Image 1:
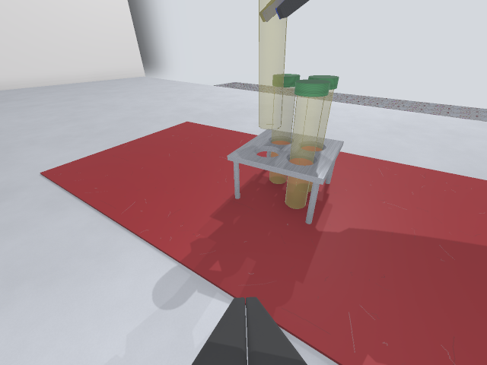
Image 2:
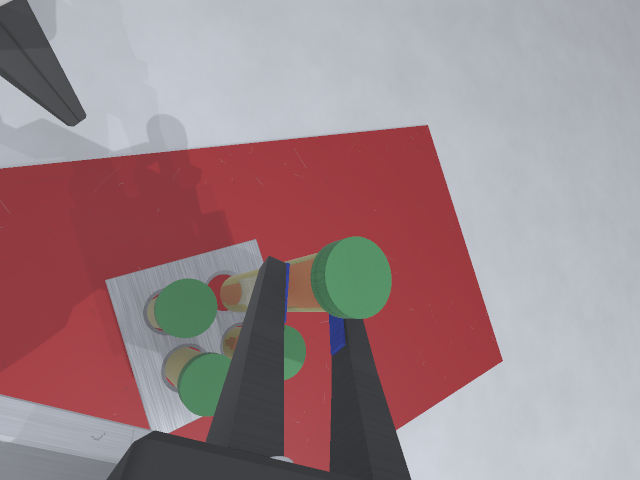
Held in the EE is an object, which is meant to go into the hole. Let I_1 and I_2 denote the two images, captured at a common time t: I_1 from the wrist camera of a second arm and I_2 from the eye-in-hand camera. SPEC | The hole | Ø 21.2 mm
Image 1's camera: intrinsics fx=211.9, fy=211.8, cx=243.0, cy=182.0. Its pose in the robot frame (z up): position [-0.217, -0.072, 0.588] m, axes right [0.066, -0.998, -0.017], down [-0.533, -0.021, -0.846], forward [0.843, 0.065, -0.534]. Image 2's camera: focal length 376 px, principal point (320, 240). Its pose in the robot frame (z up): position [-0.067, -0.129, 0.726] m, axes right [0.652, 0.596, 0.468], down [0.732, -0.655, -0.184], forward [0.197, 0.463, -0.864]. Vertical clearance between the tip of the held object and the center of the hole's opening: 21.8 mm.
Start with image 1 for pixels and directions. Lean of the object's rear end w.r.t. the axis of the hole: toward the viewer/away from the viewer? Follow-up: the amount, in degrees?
2 deg away
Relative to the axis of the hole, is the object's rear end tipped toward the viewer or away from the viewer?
away
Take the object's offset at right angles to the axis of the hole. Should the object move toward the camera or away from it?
toward
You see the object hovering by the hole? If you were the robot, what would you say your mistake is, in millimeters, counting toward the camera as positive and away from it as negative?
-2 mm
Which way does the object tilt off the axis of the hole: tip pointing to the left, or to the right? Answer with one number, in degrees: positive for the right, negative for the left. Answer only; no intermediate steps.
+1
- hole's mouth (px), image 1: (267, 151)
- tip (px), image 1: (269, 126)
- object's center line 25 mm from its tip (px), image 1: (270, 95)
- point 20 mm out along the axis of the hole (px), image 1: (268, 129)
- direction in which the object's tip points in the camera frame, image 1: [0.03, 0.87, 0.49]
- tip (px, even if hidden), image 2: (238, 293)
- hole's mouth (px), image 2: (225, 292)
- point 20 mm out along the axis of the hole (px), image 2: (235, 289)
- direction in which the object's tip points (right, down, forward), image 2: [-0.51, 0.16, 0.85]
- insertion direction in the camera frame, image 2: [-0.47, 0.18, 0.86]
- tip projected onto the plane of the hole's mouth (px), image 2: (227, 295)
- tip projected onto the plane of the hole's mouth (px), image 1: (268, 150)
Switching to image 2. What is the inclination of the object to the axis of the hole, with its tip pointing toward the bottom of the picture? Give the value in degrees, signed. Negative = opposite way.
-1
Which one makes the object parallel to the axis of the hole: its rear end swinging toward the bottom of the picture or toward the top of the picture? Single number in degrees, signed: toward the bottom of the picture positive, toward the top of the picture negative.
-1
